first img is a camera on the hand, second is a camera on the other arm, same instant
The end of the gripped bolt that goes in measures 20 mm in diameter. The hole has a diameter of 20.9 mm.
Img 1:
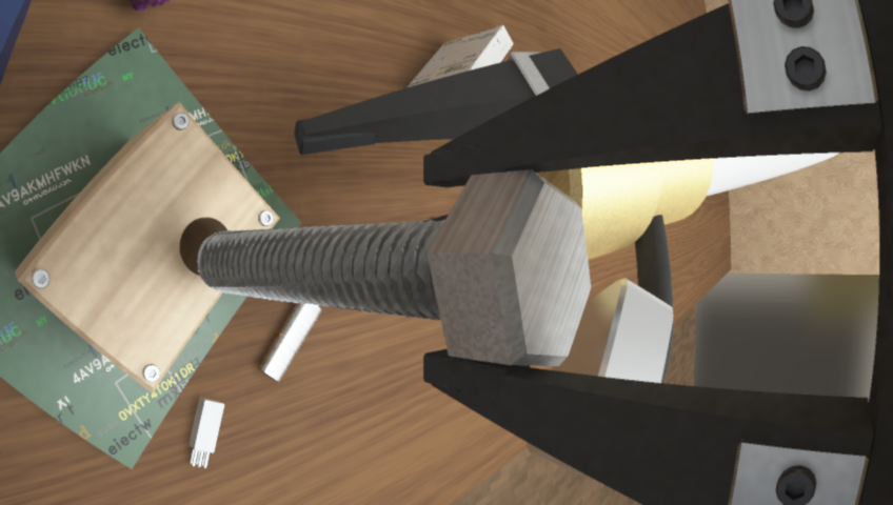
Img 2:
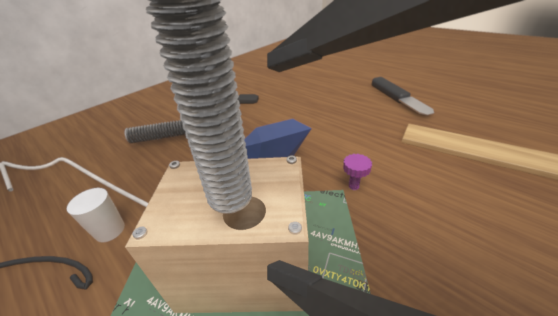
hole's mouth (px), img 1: (206, 246)
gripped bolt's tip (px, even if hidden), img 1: (222, 261)
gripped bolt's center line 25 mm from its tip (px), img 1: (260, 263)
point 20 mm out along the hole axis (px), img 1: (229, 246)
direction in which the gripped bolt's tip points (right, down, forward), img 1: [-0.79, -0.01, 0.61]
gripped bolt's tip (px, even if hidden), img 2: (230, 196)
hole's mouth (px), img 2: (244, 211)
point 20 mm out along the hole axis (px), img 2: (237, 181)
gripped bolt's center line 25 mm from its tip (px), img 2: (220, 152)
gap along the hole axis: 0.0142 m
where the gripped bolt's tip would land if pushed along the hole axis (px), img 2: (235, 217)
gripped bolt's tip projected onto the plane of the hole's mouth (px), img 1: (206, 260)
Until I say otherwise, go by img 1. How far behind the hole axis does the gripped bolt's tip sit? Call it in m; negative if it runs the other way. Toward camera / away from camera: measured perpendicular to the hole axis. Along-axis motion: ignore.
-0.0001
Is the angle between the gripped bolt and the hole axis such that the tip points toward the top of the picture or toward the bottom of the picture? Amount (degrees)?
0°
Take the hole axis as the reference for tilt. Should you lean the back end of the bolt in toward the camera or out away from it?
toward
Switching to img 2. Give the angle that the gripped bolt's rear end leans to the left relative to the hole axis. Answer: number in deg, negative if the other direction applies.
-1
